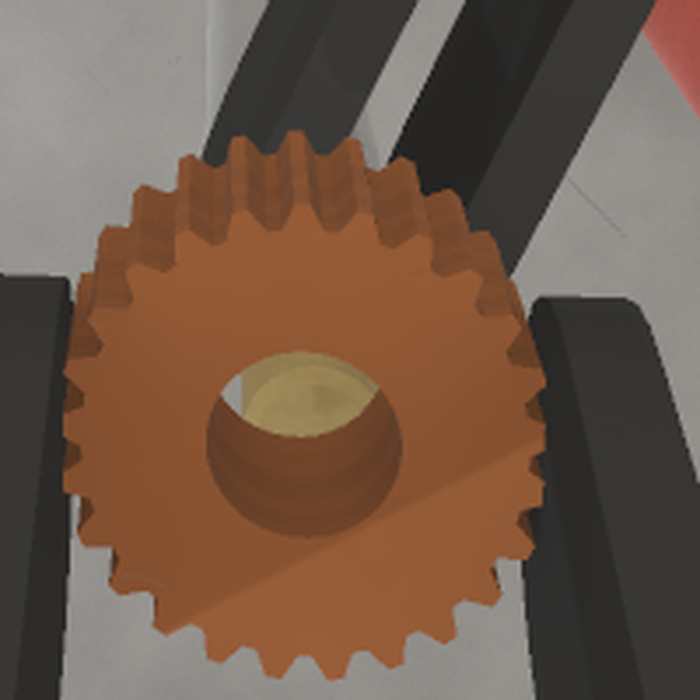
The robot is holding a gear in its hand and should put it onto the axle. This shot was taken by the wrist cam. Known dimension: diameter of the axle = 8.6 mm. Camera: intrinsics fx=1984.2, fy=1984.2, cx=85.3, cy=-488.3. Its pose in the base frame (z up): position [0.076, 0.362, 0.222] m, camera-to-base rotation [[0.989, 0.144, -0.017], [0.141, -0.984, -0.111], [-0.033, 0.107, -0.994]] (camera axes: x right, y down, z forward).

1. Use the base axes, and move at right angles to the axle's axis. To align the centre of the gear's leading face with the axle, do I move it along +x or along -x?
+x

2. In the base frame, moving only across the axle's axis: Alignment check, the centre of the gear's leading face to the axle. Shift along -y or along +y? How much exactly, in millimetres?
-y, 8.1 mm

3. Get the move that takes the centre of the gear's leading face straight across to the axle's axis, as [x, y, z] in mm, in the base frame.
[2.6, -8.1, 0.2]

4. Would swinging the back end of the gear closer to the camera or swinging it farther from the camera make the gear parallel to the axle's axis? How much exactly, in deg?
0 degrees

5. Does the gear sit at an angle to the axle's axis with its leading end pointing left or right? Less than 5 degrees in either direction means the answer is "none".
none

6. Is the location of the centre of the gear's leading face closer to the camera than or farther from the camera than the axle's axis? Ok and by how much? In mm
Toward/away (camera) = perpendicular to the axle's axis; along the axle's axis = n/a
Closer, 8.5 mm

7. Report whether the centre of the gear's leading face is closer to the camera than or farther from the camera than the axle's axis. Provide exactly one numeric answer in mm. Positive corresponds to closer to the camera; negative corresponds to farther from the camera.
+8.5

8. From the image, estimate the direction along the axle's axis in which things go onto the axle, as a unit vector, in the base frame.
[0.04, -0.01, -1.00]

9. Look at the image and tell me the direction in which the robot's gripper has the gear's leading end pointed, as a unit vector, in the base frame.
[0.04, -0.01, -1.00]
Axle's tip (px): [315, 443]
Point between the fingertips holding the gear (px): [296, 365]
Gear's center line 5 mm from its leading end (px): [300, 399]
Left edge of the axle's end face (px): [254, 446]
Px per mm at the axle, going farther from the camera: 16.3
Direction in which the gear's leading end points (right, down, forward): [0.07, -0.09, 0.99]
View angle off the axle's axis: 30 degrees
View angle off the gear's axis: 28 degrees
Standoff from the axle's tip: 5.3 mm
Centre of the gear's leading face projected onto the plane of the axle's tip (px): [293, 304]
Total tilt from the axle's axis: 0 degrees
